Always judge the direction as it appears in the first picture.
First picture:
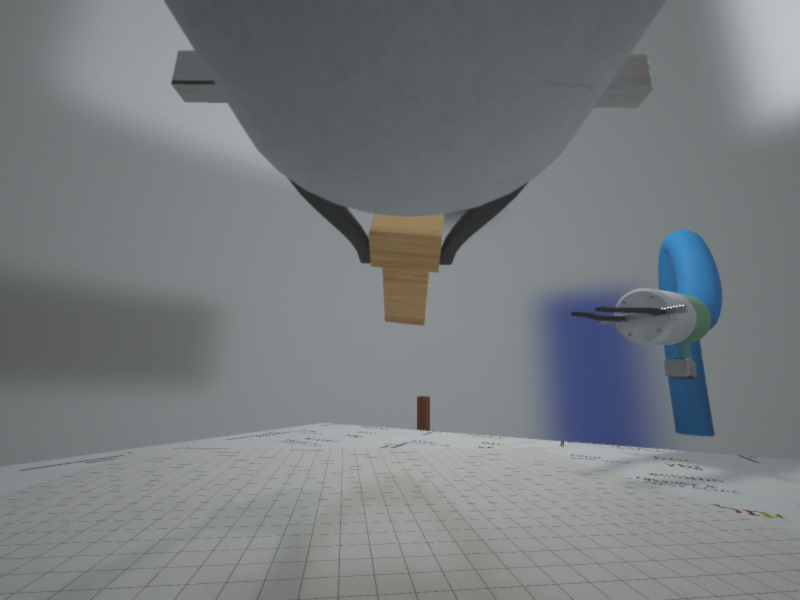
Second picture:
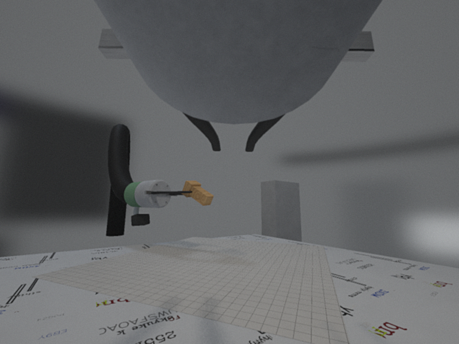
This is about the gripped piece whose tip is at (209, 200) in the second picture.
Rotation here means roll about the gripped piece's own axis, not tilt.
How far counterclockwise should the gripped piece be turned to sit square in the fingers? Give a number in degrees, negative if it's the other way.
6
